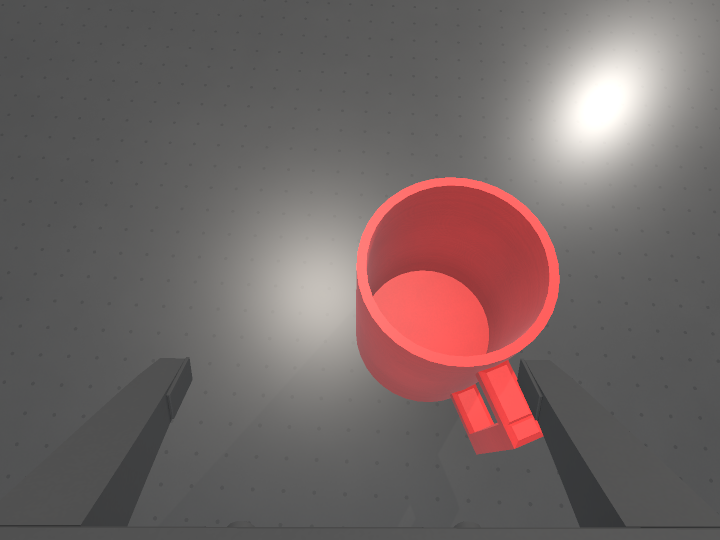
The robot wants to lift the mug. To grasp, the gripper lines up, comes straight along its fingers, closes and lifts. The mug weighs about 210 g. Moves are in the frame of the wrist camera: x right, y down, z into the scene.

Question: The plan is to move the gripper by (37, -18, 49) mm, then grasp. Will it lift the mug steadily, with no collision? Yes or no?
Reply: Yes

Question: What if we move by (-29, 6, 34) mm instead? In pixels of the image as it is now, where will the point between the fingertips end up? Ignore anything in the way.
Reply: (269, 368)

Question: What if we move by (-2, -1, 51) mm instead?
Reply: (351, 340)

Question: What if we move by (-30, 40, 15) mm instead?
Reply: (253, 496)

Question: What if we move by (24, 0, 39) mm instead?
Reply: (426, 347)
